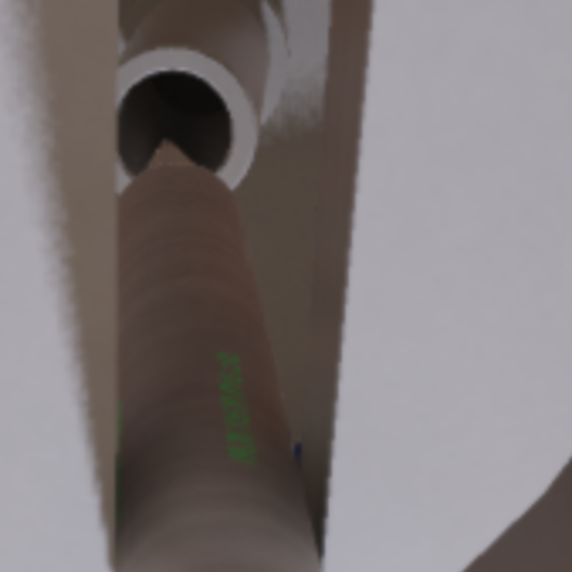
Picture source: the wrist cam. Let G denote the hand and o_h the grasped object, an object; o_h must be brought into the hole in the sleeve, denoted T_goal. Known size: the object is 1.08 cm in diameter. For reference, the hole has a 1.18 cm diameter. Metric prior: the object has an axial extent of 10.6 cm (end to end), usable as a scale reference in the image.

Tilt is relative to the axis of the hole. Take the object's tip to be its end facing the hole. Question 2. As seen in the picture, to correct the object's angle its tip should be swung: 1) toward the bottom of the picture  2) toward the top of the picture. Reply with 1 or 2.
1

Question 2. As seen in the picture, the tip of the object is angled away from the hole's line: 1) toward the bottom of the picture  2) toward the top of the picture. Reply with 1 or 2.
2

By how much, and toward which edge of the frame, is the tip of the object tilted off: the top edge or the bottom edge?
3° toward the top edge

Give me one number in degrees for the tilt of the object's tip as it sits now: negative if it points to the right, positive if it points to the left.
+7°

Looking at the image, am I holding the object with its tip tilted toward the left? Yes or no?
Yes

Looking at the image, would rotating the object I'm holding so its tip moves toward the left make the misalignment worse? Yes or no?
Yes
